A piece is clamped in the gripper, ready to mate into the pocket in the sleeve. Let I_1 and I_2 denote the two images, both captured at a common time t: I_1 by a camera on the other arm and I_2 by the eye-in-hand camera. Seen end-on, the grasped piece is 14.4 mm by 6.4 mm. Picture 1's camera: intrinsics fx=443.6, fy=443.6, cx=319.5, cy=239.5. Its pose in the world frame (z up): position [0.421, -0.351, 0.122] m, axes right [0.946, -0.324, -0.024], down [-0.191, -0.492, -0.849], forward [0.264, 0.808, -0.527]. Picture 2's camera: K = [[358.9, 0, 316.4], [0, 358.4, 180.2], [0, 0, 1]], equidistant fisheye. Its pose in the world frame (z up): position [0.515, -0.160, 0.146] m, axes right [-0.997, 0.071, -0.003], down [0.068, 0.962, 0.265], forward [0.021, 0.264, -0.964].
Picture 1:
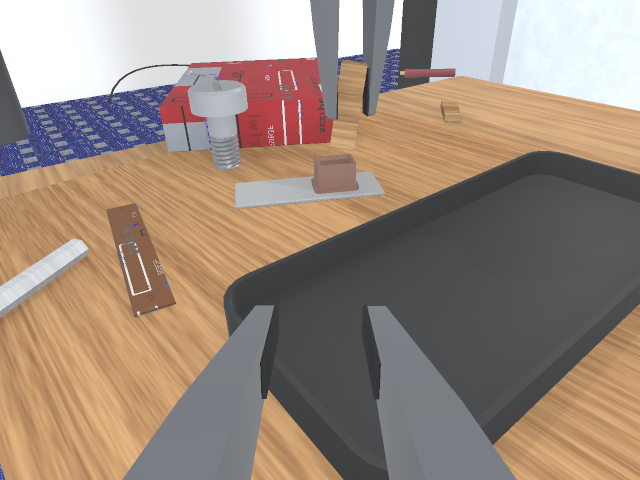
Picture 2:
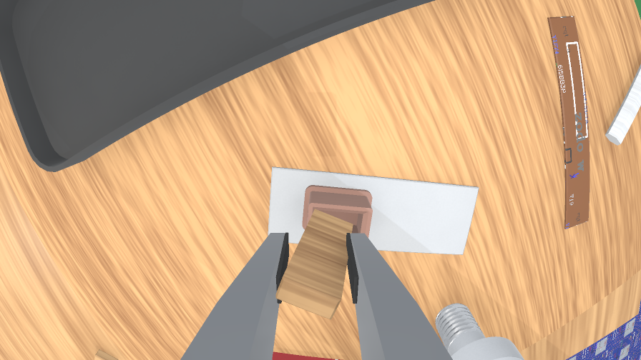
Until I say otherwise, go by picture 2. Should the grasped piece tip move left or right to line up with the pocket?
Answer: Right
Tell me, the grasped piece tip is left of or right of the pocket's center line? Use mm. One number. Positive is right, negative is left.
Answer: -2.8
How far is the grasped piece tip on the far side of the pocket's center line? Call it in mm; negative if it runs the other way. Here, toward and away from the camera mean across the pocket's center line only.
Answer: -4.8
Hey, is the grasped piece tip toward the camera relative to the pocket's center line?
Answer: Yes
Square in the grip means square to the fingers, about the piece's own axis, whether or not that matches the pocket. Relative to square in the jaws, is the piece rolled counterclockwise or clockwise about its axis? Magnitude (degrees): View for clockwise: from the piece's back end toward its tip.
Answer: Clockwise, 20.1 degrees
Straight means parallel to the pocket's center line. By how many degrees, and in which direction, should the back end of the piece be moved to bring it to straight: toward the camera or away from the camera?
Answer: 1.7°, away from the camera
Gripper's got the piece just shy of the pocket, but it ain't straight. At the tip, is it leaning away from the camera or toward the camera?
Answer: Away
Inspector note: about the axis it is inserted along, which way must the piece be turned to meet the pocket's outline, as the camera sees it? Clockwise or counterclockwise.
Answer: counterclockwise
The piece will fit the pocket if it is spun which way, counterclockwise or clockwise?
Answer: counterclockwise
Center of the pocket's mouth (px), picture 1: (334, 160)
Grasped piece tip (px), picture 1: (341, 147)
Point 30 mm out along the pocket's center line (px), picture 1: (334, 111)
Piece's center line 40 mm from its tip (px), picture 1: (352, 78)
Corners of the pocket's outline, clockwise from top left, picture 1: (319, 158), (346, 156), (350, 161), (321, 164)
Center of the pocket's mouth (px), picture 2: (338, 225)
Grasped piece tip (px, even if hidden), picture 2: (330, 223)
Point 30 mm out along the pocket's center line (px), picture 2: (344, 263)
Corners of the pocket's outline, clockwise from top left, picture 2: (316, 211), (363, 215), (360, 239), (314, 235)
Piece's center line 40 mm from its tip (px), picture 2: (312, 281)
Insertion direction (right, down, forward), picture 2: [0.00, -0.26, 0.96]
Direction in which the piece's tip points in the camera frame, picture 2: [0.15, -0.25, 0.96]
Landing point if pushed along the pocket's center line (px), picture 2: (330, 214)
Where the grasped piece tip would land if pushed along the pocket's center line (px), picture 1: (341, 161)
